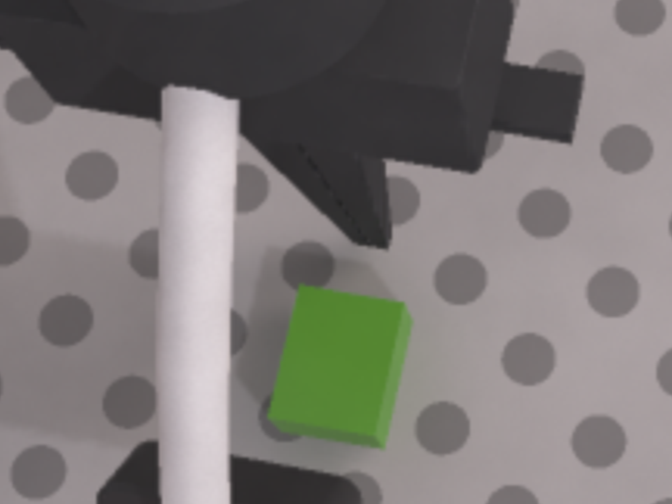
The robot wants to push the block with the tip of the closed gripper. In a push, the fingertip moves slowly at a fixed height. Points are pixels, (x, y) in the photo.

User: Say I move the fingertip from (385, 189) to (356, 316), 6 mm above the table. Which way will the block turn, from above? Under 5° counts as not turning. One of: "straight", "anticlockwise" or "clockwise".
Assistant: straight

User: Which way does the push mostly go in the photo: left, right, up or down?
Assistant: down
